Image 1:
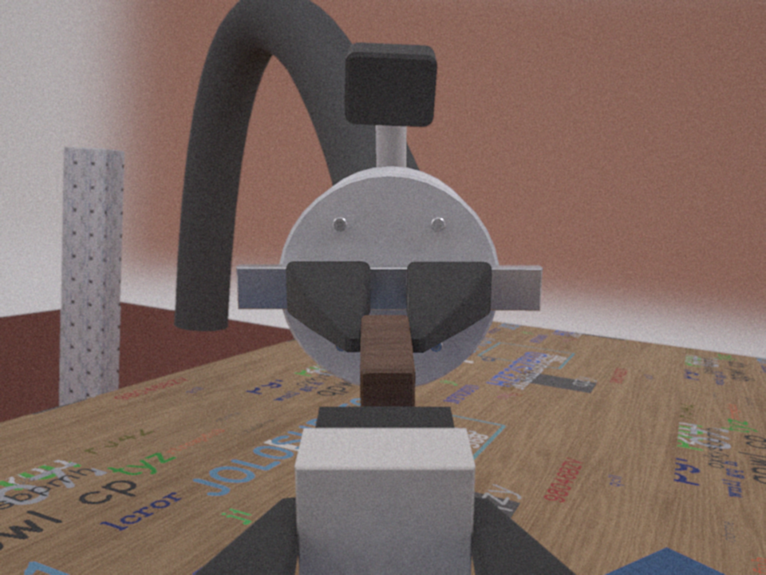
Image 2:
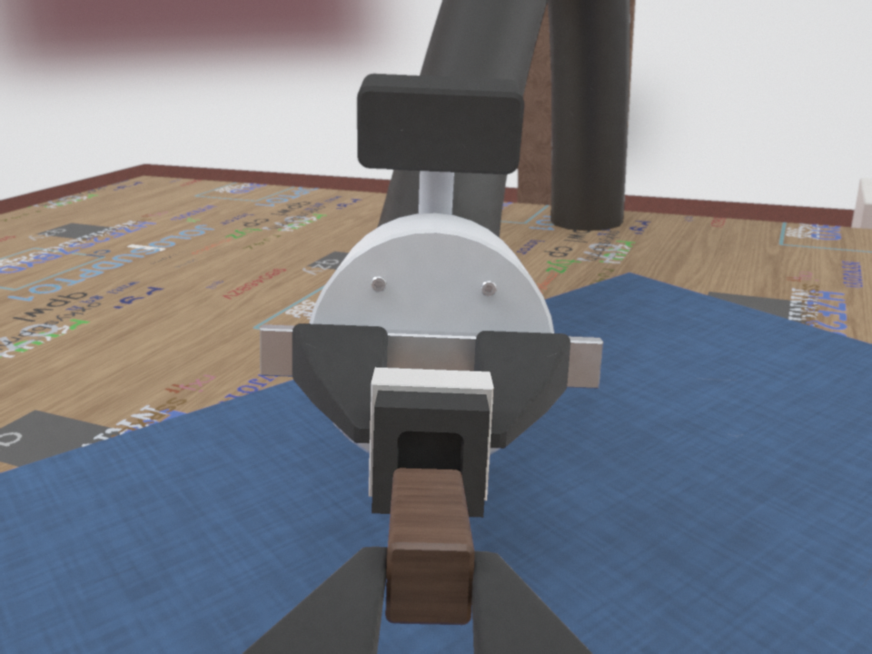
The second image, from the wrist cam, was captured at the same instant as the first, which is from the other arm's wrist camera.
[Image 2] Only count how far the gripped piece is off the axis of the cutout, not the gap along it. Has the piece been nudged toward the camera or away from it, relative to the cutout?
Toward it
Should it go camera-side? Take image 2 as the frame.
No.
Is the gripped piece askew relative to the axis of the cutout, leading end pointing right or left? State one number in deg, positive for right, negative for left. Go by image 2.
-1
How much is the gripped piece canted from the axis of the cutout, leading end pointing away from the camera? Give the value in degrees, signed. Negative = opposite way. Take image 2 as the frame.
4
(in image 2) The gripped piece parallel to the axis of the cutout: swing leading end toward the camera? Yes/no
Yes
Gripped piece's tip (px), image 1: [387, 395]
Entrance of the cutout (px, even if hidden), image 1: [384, 465]
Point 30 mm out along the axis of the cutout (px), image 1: [384, 397]
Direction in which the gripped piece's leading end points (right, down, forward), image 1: [0.02, 0.34, -0.94]
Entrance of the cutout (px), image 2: [429, 463]
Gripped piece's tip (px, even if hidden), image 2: [426, 500]
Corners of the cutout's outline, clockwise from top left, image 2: [397, 430], [464, 433], [461, 495], [395, 492]
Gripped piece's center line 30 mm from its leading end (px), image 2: [429, 579]
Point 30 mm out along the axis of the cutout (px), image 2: [429, 531]
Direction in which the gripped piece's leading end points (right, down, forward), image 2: [-0.03, -0.16, 0.99]
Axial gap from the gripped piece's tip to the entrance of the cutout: 24.3 mm
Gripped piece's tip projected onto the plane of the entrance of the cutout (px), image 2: [427, 449]
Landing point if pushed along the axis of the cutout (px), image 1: [388, 450]
